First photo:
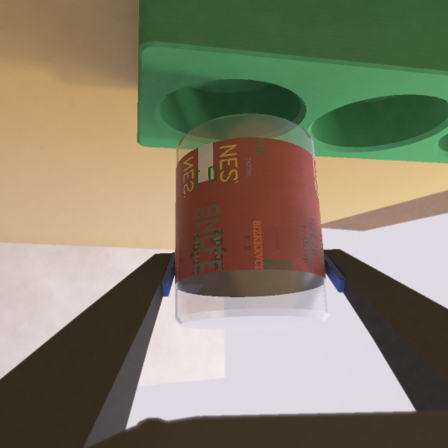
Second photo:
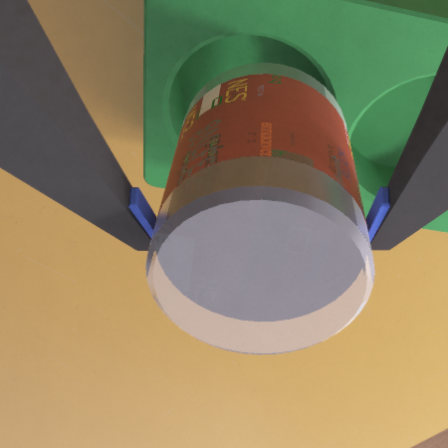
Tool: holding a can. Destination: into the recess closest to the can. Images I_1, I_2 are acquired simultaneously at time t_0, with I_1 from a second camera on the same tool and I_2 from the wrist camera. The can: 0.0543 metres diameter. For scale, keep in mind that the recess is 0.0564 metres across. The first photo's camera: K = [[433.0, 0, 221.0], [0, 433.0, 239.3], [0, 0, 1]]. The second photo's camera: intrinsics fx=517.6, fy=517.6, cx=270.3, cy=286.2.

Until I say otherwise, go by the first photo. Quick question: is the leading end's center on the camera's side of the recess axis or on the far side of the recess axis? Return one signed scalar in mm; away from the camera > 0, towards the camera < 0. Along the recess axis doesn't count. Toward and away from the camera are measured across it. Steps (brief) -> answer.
The first photo: leading end at [244, 148], recess at [230, 117]
The second photo: leading end at [264, 143], recess at [250, 118]
Let g be the gap along the axis, d the offset away from the first photo's camera, and s the offset to the right in the first photo
s ≈ 5.4 mm
In the first photo it looks 12.1 mm out along the axis: 0.91 g + 0.41 d - 0.01 s = 12.1
In the second photo it looks 7.4 mm out along the axis: 0.56 g + 0.82 d - 0.11 s = 7.4
Solving: g = 12.9 mm, d = 0.9 mm
So: 0.9
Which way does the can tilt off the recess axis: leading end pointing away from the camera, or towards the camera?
Away
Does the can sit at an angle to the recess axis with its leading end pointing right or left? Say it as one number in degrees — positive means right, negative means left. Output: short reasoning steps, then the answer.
Leading end at [244, 148]
50 mm back along its center line: [249, 271]
If it were straight, that would be at [247, 274]
The difference has a component of 1.6 px right
At about 2.67 px/mm, that's 1.6 / 2.67 = 0.6 mm
Its rear end leans asin(0.6 / 50) = 1° that way, so its leading end points left
So: -1
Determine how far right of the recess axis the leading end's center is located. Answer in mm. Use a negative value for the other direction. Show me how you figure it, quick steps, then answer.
Leading end at [244, 148], recess at [230, 117]
Gap along the axis ≈ 13.0 mm
Pushed straight in, it lands at [243, 118]
Its miss has a component of 13.3 px right
Scale that way ≈ 2.48 px/mm
Offset = 13.3 / 2.48 = 5.4 mm
So: 5.4
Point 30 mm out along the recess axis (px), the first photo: [231, 190]
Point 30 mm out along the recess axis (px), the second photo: [246, 175]
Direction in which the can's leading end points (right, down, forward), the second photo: [0.01, -0.70, 0.72]
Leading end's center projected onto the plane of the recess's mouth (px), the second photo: [265, 120]
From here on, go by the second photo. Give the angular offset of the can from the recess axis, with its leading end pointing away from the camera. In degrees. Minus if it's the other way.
8
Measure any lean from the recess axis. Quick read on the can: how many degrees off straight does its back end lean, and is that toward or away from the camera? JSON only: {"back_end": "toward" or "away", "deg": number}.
{"back_end": "toward", "deg": 8}
